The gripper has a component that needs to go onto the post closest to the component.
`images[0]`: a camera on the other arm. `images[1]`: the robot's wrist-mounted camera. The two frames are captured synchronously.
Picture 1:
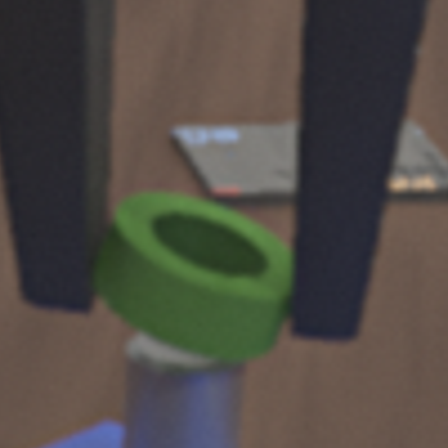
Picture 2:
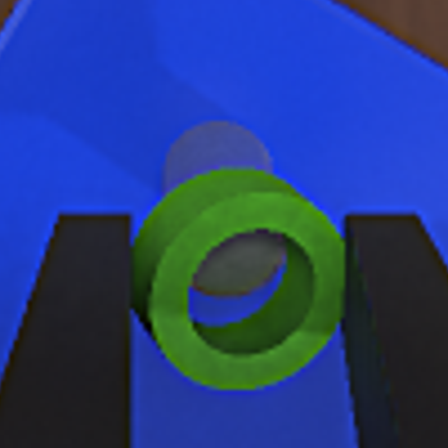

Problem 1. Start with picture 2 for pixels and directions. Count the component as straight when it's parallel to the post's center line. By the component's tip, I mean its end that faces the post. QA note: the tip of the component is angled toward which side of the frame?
Left
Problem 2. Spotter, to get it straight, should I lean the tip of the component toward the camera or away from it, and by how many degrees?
Away from the camera, 4°
